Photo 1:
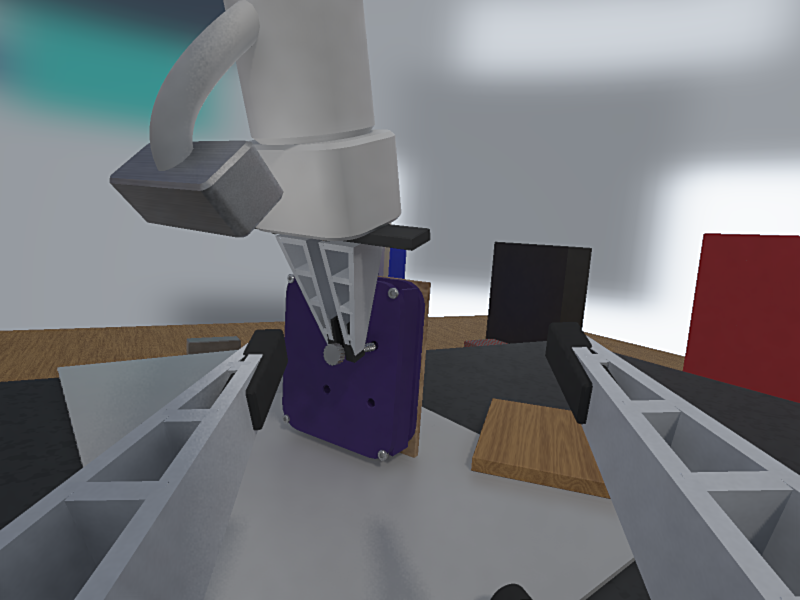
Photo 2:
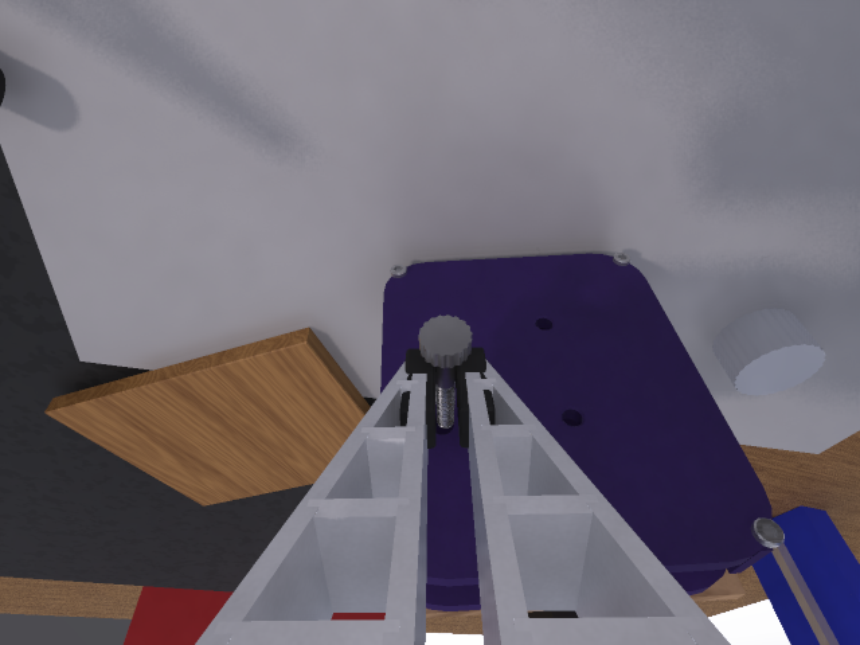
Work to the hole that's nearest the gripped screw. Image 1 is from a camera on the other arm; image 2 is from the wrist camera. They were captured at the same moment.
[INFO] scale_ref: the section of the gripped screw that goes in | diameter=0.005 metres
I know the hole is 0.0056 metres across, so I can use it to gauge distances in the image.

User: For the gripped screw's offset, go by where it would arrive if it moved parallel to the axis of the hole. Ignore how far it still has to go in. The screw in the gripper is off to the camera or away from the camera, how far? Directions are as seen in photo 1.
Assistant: Away from the camera, 1.2 mm.
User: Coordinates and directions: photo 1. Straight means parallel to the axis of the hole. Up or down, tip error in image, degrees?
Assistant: Down 2°
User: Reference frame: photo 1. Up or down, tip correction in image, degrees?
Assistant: Up 2°
